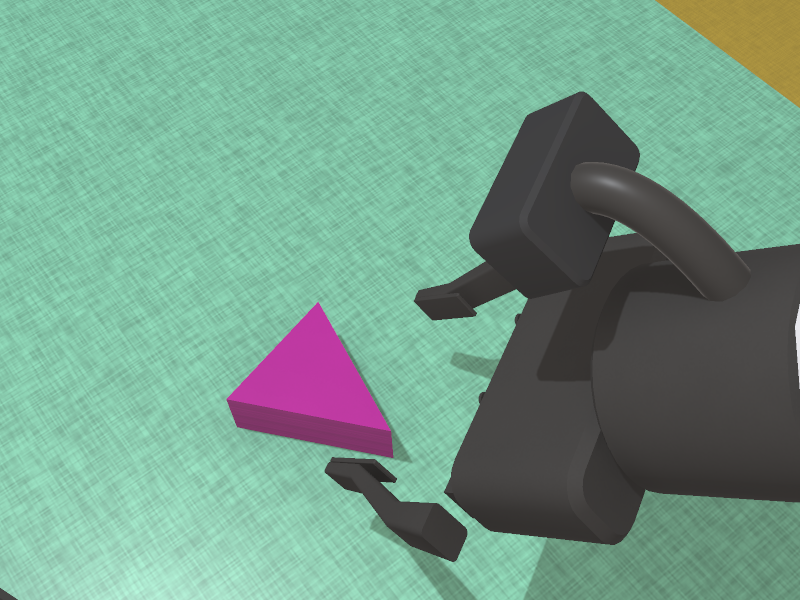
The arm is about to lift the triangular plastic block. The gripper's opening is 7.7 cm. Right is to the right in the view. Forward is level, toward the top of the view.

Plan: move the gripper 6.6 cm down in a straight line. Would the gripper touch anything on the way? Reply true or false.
true
